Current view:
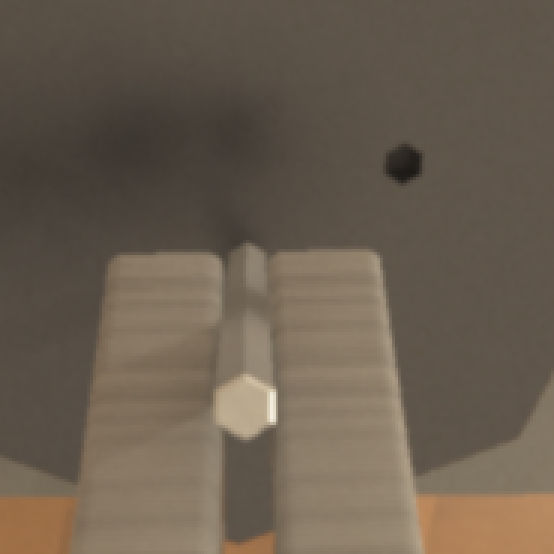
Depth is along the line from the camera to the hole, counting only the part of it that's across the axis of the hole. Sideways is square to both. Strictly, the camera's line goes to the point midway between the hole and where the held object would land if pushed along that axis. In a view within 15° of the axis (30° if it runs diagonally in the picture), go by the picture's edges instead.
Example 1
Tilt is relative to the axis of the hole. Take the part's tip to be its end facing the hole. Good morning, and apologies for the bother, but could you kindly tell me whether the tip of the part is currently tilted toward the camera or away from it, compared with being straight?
Away
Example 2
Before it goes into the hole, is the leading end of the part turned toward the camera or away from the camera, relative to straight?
away
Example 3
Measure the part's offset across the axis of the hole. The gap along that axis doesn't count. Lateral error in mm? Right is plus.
-22.0 mm
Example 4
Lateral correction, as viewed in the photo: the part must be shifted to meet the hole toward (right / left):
Right
